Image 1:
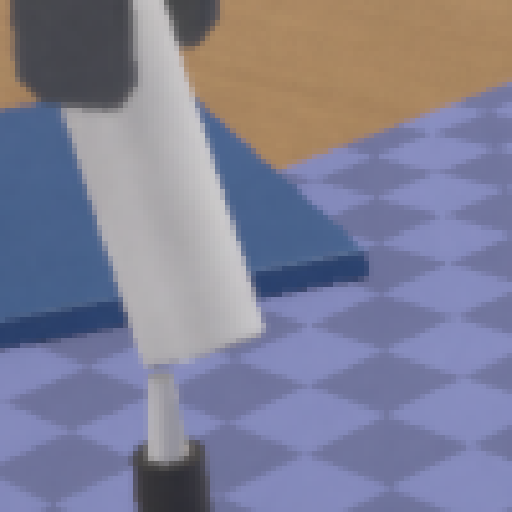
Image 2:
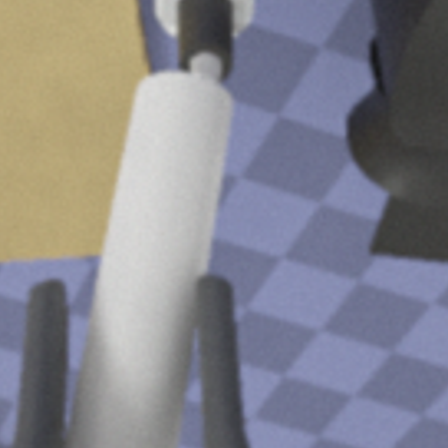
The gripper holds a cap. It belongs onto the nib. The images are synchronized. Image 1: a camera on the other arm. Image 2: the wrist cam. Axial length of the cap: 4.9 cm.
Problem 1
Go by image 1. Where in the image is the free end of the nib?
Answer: (160, 376)
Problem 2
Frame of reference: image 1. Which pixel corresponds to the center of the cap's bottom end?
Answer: (204, 348)
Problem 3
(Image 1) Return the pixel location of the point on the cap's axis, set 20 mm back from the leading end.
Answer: (128, 107)
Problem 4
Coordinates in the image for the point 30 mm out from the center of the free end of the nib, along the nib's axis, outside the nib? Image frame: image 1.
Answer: (123, 9)
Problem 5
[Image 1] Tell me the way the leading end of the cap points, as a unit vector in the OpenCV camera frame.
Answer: [0.30, 0.94, 0.16]
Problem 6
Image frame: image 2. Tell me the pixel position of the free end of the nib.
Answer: (206, 106)
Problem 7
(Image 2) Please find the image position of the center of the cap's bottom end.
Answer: (185, 96)
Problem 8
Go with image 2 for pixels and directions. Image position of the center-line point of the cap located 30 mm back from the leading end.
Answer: (134, 374)
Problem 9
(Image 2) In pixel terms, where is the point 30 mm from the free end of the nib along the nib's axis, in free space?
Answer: (208, 332)
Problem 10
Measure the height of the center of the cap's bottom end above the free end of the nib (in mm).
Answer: 2 mm
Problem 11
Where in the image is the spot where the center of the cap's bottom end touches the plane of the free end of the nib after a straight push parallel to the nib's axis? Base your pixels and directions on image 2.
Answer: (185, 84)
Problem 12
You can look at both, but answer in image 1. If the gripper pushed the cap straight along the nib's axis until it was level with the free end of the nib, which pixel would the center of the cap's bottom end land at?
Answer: (206, 369)
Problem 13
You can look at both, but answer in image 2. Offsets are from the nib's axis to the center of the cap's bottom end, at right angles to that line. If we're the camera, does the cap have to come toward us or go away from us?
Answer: away from us
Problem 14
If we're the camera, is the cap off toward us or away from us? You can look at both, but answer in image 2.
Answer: toward us
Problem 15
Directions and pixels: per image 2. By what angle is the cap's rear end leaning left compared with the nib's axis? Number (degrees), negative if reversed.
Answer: 8.9
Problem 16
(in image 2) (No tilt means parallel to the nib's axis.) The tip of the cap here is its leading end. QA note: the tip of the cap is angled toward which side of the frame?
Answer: Right
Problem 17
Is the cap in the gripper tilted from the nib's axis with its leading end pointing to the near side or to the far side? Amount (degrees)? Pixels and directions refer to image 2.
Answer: Near side, 18.5°
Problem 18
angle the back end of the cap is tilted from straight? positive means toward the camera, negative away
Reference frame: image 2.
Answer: -18.5°
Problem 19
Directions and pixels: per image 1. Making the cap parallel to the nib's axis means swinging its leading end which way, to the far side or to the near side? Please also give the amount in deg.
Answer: Far side, 16.8°
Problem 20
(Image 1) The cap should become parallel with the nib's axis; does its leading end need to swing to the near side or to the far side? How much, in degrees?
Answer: Far side, 16.8°
